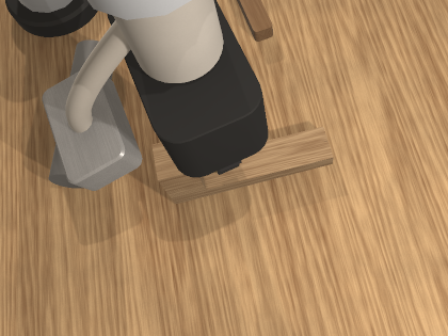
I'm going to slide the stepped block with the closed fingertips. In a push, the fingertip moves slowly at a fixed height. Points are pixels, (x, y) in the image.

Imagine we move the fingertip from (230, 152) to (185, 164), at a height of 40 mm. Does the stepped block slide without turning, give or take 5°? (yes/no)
yes
